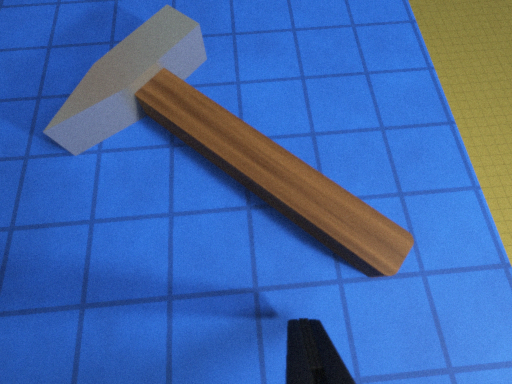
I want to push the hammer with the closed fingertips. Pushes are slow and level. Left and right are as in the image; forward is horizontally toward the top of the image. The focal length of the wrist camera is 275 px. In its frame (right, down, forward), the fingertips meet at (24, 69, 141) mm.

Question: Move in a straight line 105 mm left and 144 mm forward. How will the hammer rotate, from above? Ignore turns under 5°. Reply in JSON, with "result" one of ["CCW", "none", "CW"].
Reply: {"result": "none"}
